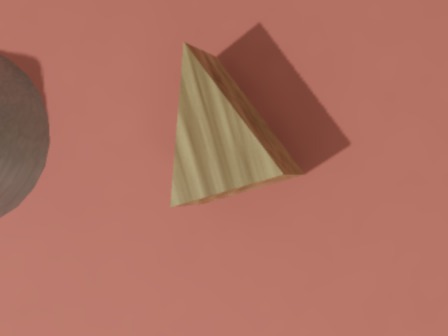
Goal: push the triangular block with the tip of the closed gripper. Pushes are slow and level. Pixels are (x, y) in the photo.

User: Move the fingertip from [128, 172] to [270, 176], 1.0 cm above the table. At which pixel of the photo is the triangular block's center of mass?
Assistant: [227, 143]

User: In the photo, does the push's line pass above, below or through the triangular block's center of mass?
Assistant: Below it

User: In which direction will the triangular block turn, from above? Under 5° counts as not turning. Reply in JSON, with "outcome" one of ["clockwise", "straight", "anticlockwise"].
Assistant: {"outcome": "anticlockwise"}
